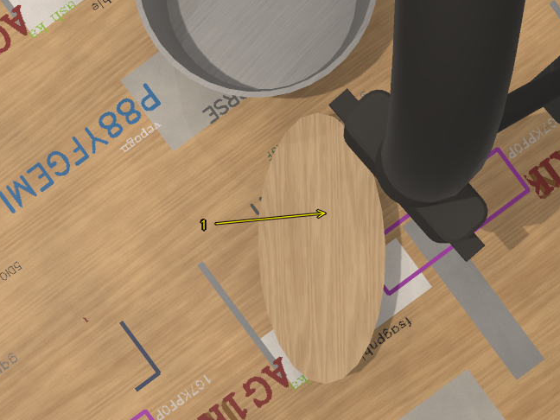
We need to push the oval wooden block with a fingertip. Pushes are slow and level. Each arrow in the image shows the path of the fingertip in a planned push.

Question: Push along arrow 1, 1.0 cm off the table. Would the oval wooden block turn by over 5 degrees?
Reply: Yes.
